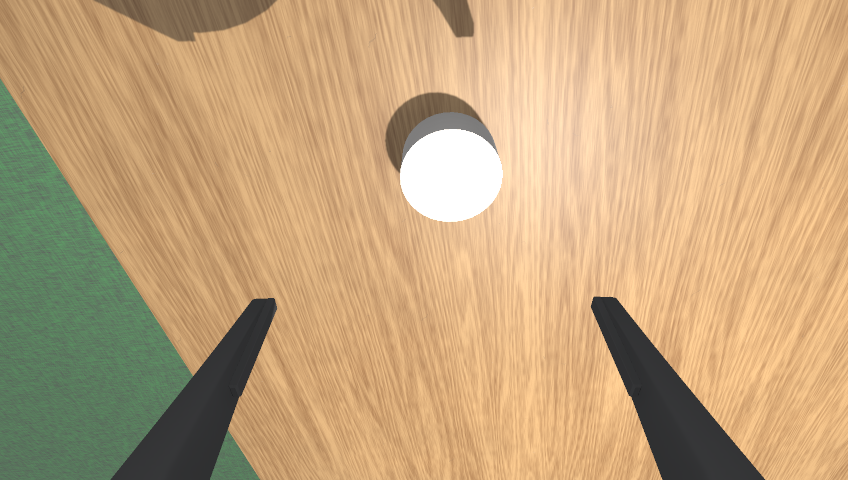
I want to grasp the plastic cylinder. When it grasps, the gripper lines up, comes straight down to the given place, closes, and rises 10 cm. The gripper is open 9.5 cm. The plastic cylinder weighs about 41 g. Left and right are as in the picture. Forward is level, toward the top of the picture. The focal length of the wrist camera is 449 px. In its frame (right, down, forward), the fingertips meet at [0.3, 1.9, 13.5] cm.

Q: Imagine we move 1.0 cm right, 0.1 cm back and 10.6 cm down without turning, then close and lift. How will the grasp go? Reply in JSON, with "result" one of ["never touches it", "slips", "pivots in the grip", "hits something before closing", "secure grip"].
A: {"result": "secure grip"}

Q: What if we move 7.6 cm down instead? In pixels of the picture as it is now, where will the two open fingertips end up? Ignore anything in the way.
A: [324, 187] and [539, 185]

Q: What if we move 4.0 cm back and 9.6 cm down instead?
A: [341, 235] and [521, 234]
